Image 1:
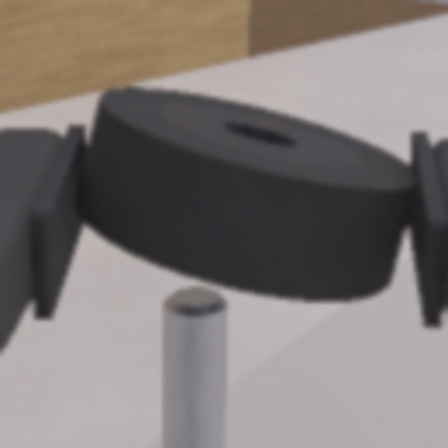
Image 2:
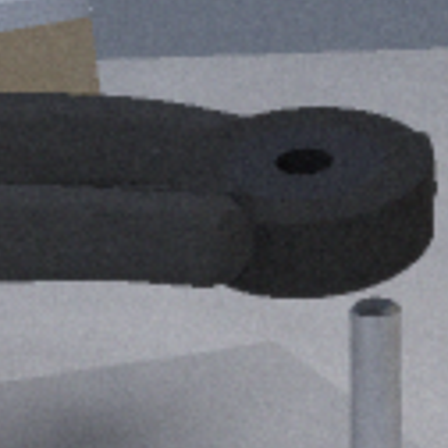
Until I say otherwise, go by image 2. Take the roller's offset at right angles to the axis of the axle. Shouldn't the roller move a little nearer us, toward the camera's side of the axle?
Yes
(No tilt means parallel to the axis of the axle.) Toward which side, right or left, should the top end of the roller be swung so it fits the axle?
right
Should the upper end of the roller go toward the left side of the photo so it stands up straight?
No
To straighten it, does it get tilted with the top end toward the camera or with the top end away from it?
Top away
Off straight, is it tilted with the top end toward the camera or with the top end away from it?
Top toward
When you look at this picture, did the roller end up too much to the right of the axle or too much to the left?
left
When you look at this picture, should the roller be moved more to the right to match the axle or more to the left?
right
